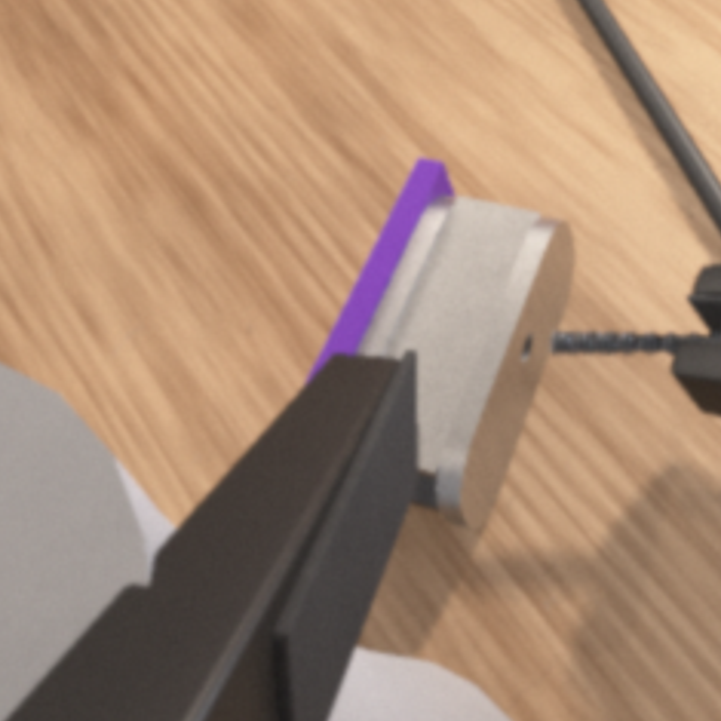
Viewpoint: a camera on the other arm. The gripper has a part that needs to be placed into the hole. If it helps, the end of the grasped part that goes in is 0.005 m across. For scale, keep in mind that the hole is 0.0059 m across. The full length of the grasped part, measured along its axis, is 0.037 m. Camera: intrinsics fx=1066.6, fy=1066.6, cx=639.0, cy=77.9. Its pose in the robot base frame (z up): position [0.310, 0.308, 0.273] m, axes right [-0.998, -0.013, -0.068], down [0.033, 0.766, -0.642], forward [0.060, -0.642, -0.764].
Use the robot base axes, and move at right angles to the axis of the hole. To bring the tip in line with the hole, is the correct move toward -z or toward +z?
-z
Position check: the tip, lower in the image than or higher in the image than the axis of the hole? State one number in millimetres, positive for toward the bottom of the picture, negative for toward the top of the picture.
-1.9
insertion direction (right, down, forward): [-0.96, -0.17, 0.23]
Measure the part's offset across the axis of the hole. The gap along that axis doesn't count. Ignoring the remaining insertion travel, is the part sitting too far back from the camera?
No.
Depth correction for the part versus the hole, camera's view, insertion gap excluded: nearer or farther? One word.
farther
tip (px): (552, 342)
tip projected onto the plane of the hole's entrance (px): (517, 334)
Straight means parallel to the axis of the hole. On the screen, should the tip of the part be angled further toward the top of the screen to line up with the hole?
Yes
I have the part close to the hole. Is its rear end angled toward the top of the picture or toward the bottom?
Top
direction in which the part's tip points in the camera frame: [-1.00, 0.01, 0.07]
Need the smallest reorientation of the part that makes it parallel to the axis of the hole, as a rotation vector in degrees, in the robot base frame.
[0, 0, -14]
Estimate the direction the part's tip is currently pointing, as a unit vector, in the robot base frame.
[1.00, -0.02, 0.00]
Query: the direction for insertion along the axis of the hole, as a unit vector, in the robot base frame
[0.97, -0.26, 0.00]
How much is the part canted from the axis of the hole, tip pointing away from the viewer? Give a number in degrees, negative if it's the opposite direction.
-6
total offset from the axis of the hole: 9.6 mm
